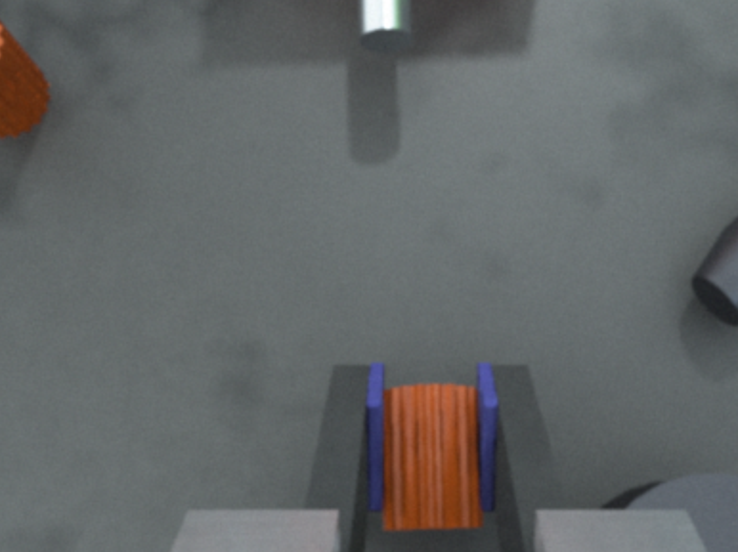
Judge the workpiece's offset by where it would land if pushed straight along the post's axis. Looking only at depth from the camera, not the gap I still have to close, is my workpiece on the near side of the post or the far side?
It's on the far side.

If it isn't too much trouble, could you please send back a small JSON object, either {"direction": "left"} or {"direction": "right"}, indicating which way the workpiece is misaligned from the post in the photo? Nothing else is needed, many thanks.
{"direction": "right"}
